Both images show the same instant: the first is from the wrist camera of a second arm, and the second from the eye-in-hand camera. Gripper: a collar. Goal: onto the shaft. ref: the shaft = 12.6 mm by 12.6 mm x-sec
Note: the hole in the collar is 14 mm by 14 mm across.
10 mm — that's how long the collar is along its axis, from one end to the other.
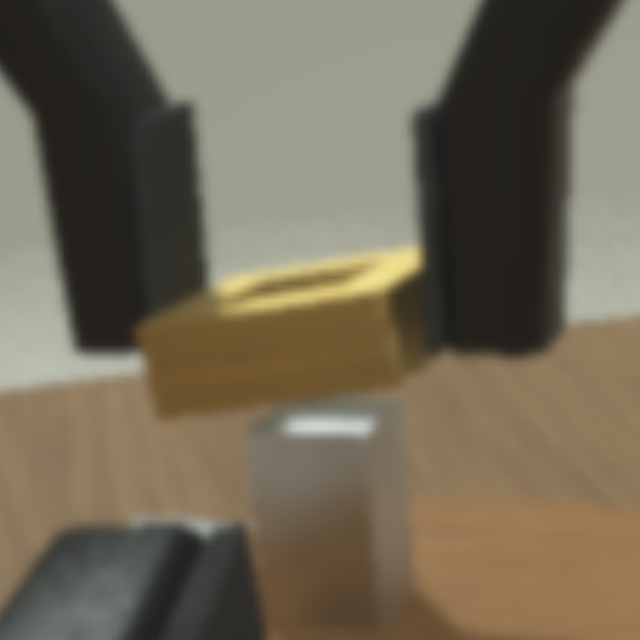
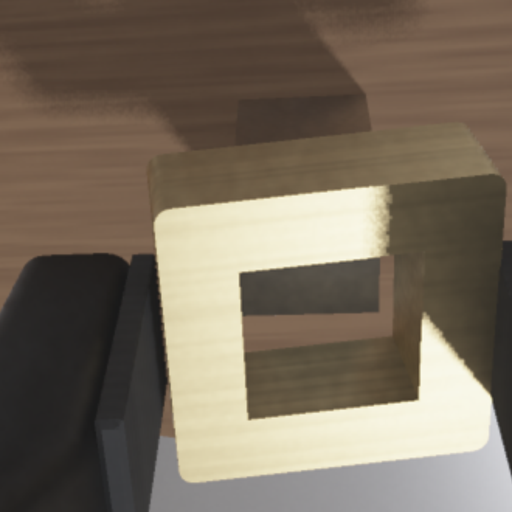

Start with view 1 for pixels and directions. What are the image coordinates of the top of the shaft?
(325, 414)
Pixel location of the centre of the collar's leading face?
(319, 374)
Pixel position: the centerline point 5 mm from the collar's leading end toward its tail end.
(309, 326)
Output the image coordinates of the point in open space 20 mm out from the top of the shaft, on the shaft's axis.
(310, 220)
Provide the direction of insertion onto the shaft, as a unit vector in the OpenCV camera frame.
[0.04, 0.93, 0.37]
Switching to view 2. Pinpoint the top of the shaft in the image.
(307, 252)
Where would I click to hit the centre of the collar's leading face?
(311, 276)
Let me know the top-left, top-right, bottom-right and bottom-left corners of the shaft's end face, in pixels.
(231, 190), (380, 184), (379, 312), (238, 316)
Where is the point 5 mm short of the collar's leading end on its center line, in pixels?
(322, 308)
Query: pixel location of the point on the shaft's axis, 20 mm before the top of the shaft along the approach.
(312, 382)
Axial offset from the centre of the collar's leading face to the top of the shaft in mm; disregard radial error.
4.1 mm
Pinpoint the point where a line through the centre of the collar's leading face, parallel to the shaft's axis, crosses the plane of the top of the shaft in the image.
(310, 253)
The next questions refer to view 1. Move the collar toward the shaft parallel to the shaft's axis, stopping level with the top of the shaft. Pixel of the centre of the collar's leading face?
(322, 414)
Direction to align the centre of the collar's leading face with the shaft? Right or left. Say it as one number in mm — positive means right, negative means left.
0.3
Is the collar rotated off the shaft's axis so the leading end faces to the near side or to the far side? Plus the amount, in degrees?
Near side, 5.0°
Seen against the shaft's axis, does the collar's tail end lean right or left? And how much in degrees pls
Left, 7.4°
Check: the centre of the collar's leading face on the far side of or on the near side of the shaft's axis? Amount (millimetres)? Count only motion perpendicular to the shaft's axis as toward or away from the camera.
Far side, 0.1 mm
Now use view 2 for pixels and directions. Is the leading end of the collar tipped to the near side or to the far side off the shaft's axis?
Near side
